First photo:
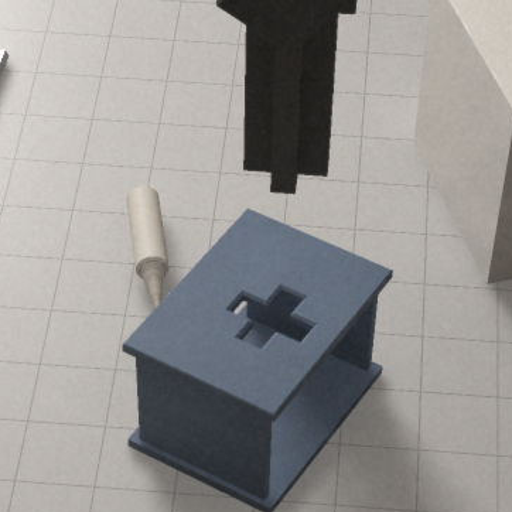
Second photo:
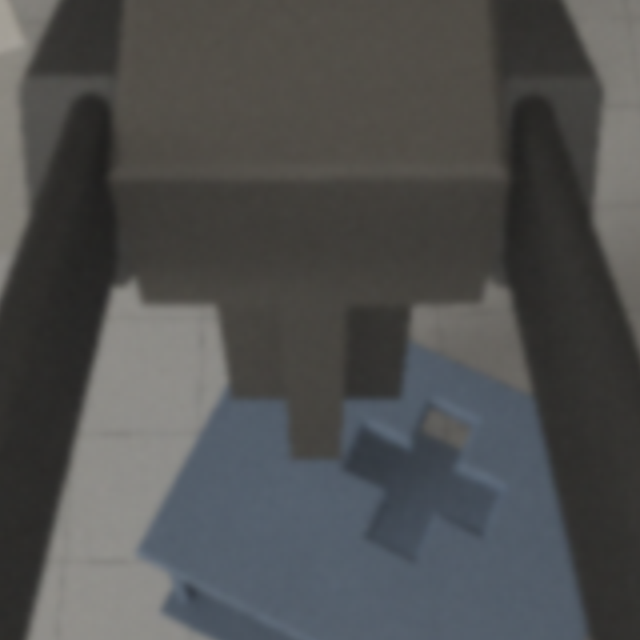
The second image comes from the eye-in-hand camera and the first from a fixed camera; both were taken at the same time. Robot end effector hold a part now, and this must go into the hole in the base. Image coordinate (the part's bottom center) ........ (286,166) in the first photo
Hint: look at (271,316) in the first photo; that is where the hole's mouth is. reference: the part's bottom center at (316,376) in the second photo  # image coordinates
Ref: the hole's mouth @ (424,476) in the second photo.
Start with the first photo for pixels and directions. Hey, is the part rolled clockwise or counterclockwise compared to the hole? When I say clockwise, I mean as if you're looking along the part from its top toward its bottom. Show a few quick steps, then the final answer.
Across its bottom, its midline runs from (246,163) to (325,169)
Matched to the hole, that would run from (252,152) to (320,181)
So it's rolled about 26° counterclockwise
Answer: Counterclockwise

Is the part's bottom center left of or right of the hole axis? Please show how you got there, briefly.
Bottom at (286,166), hole at (271,316)
Gap along the axis ≈ 45.6 mm
Pushed straight in, it lands at (281,275)
Its miss has a component of 8.7 px right
Scale that way ≈ 3.11 px/mm
Offset = 8.7 / 3.11 = 2.8 mm
Answer: Right

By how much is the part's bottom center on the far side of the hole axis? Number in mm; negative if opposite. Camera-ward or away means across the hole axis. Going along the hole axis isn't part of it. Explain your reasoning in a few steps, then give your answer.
The first photo: bottom at (286,166), hole at (271,316)
The second photo: bottom at (316,376), hole at (424,476)
Let g be the gap along the axis, d the offset away from the first photo's camera, and s the offset to the right in the first photo
s ≈ 2.8 mm
In the first photo it looks 45.4 mm out along the axis: 0.71 g + 0.71 d = 45.4
In the second photo it looks -18.8 mm across the axis (right is positive): -0.96 d - 0.28 s = -18.8
Solving: g = 45.2 mm, d = 18.8 mm
Answer: 18.8

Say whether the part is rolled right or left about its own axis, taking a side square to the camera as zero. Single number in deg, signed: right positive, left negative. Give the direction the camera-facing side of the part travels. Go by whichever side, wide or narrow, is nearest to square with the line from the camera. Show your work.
Across its bottom, its midline runs from (246,163) to (325,169)
Square to the camera, that would run from (246,165) to (325,168)
So it's rolled about 3° left
Answer: -3
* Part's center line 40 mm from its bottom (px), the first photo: (290,58)
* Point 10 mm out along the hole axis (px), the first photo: (272,294)
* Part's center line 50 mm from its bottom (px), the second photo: (314,232)
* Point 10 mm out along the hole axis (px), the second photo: (427,459)
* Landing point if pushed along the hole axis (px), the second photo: (317,468)
